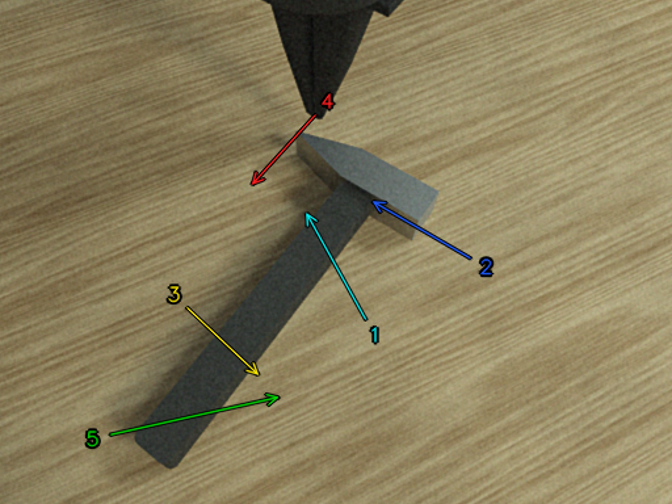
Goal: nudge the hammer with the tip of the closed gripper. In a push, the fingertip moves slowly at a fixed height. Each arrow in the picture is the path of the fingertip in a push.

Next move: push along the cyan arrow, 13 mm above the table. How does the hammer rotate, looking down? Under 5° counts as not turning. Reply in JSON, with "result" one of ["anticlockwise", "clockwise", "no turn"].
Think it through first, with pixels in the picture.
The push goes from (365, 319) to (307, 214).
In the picture, it goes mostly up.
The center of mass is at (360, 198).
The push's line passes left of the center of mass.
Pushing up, left of the center of mass, turns it clockwise.
Answer: {"result": "clockwise"}
